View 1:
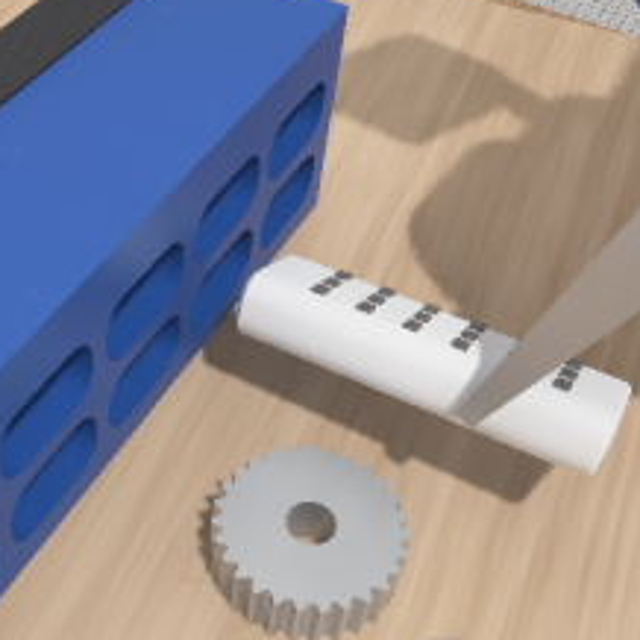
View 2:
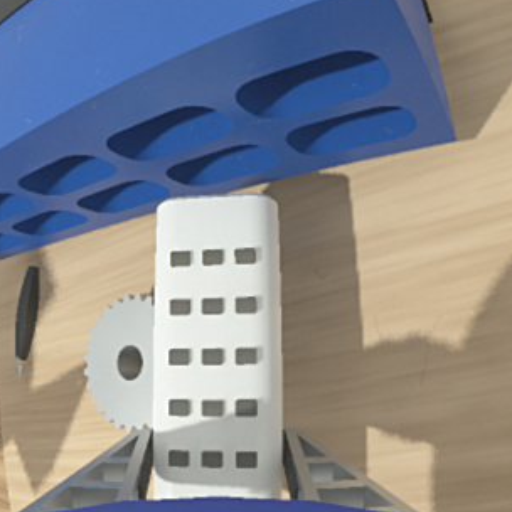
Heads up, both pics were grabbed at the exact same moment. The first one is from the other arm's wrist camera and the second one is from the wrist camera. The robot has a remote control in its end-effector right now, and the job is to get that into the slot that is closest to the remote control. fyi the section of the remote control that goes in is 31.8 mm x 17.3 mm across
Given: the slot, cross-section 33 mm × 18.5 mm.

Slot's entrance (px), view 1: (222, 279)
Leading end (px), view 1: (263, 290)
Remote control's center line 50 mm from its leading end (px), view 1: (445, 363)
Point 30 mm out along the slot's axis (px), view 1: (324, 323)
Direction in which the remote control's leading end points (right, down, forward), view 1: [-0.85, -0.39, 0.34]
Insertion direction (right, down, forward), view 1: [-0.86, -0.41, 0.31]
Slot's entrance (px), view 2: (221, 167)
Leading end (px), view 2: (217, 205)
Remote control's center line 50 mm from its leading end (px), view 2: (218, 395)
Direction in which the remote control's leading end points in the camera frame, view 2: [0.00, -0.99, 0.16]
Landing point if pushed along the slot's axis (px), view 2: (216, 164)
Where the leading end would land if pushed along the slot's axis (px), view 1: (222, 273)

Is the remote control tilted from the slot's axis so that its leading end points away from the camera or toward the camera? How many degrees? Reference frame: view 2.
Away, 1°

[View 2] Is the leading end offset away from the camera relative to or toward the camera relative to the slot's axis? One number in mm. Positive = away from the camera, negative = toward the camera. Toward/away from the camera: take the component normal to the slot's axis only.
-1.8

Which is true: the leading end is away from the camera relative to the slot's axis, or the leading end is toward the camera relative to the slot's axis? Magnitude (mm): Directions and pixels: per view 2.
Toward, 1.8 mm

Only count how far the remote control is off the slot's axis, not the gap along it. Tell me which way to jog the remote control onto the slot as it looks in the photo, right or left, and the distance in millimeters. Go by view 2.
Right, 1.4 millimeters

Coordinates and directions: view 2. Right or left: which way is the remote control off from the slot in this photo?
It's off to the left.

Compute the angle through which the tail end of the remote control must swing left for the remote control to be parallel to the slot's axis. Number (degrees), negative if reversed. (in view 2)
-2

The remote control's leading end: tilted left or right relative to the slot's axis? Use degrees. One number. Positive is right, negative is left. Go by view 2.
2

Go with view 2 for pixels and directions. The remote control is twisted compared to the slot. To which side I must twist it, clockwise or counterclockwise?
Counterclockwise

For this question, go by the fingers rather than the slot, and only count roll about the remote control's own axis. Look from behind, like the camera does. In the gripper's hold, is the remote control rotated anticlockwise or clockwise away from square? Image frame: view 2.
It's rotated anticlockwise by 9 degrees.
